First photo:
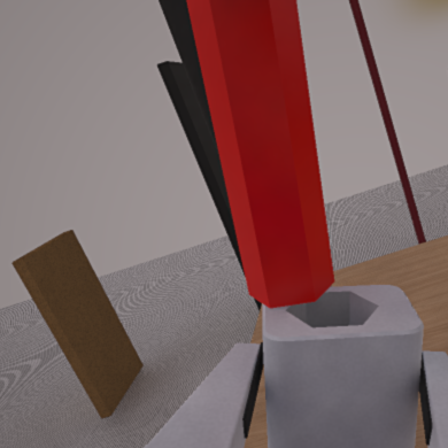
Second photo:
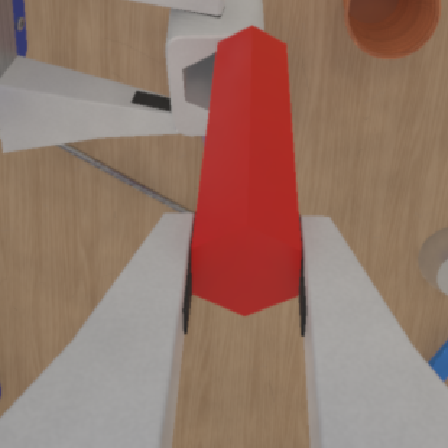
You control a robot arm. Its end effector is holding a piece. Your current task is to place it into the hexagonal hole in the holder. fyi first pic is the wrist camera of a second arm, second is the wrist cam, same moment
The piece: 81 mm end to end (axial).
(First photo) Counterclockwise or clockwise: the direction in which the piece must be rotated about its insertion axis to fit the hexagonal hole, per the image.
counterclockwise
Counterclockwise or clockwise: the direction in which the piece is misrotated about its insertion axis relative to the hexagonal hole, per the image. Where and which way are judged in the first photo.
clockwise
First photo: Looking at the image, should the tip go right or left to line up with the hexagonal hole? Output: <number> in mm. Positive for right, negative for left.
+10
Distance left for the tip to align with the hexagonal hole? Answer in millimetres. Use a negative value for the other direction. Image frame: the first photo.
-10
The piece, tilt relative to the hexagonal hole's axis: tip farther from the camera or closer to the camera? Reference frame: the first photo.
Farther
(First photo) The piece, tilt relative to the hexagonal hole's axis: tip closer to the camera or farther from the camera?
Farther
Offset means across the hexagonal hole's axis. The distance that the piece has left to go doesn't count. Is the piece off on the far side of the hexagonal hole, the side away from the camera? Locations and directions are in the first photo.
Yes
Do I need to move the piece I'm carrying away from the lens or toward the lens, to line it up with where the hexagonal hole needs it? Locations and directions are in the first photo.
I need to move it toward the lens.
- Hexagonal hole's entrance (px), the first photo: (332, 308)
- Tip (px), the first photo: (292, 288)
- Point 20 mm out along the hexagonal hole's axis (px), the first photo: (333, 227)
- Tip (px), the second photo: (251, 60)
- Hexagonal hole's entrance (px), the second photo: (217, 84)
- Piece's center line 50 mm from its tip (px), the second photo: (248, 168)
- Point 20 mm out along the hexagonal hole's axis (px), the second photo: (217, 130)
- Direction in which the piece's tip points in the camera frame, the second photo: [-0.01, -0.51, 0.86]
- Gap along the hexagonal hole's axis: 2 mm
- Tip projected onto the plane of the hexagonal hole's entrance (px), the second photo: (251, 57)
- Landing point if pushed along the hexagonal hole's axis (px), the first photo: (292, 293)
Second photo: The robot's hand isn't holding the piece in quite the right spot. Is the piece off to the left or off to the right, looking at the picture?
It's off to the right.
